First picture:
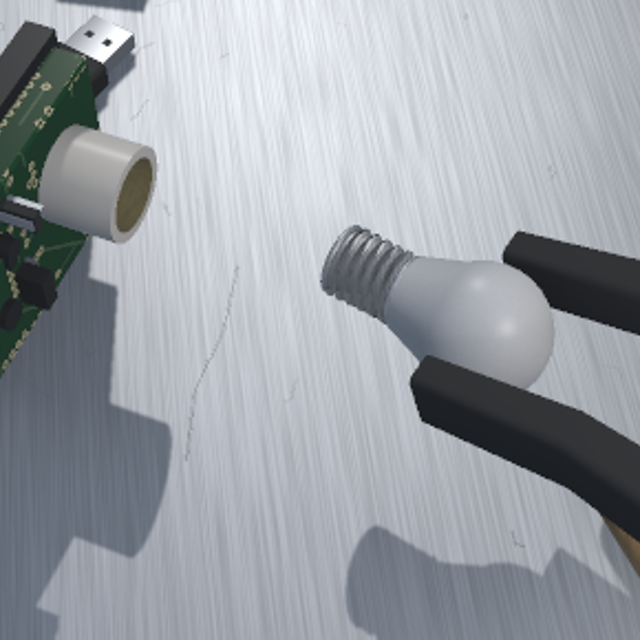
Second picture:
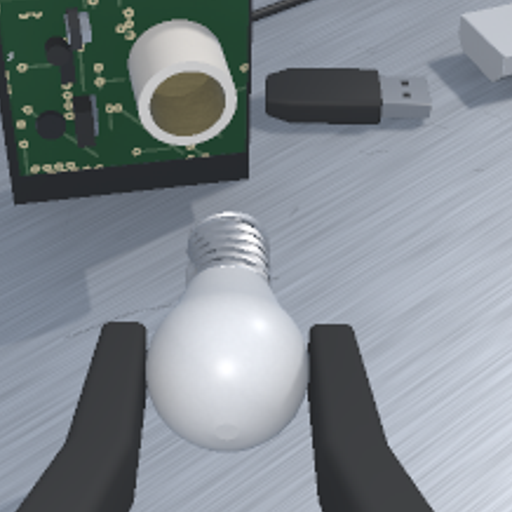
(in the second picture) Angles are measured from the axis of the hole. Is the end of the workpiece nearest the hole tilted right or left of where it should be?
right
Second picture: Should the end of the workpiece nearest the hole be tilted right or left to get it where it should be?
left
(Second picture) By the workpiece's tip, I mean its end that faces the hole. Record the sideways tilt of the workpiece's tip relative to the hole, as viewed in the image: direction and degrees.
Right, 11°
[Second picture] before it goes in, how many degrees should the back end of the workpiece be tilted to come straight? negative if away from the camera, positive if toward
-3°
